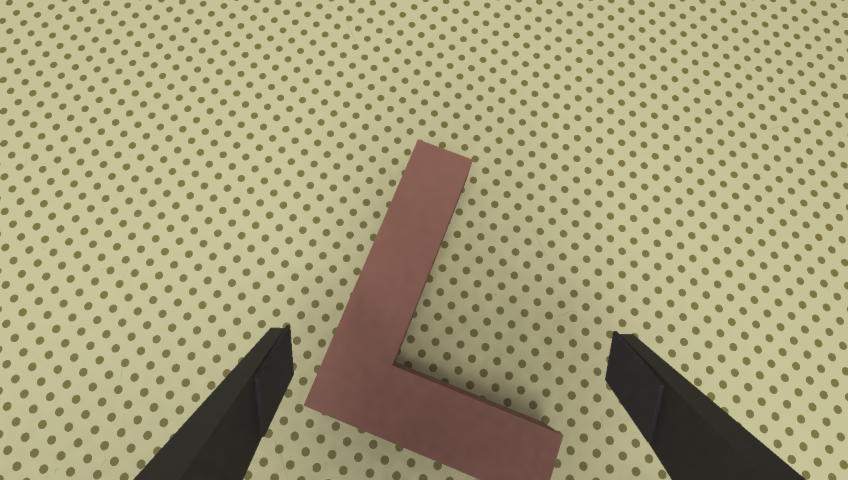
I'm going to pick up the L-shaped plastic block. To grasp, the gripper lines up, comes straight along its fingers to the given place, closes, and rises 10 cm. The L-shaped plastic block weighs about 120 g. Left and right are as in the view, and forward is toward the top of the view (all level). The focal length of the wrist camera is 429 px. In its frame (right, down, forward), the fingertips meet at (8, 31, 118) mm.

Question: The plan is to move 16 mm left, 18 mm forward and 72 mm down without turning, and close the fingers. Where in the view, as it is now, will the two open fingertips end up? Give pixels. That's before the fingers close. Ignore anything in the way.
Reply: (303, 304) and (498, 308)

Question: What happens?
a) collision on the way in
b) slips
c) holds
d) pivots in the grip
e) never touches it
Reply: c

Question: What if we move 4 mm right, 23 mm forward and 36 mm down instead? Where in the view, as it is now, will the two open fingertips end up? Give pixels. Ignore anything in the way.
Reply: (334, 282) and (569, 286)

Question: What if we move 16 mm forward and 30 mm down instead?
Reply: (319, 300) and (567, 305)

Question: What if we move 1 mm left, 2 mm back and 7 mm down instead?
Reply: (296, 354) and (595, 360)

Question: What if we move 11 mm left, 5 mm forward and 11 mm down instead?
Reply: (268, 330) and (555, 335)

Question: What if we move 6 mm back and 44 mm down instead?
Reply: (324, 362) and (557, 366)

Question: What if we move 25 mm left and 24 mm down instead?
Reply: (237, 348) and (502, 352)

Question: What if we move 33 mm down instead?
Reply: (318, 347) and (567, 351)

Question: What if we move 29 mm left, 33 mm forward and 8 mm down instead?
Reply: (212, 237) and (495, 243)
